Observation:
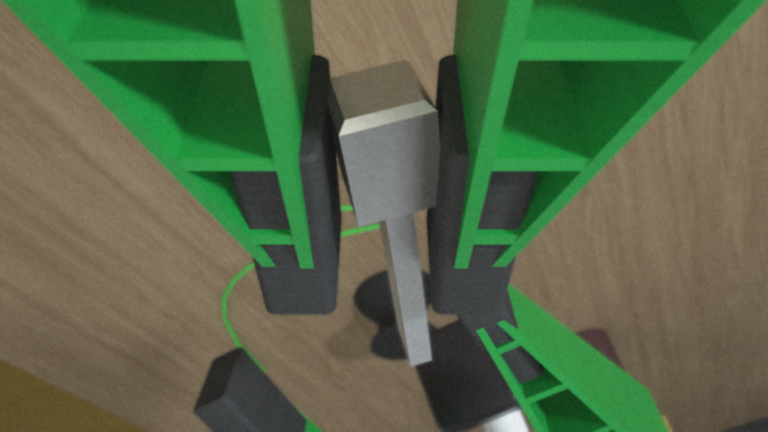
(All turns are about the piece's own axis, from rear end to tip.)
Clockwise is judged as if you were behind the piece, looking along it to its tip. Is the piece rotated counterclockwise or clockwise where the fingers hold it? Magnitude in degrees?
14° counterclockwise
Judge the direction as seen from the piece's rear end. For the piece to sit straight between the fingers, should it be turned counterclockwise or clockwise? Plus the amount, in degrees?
14° clockwise
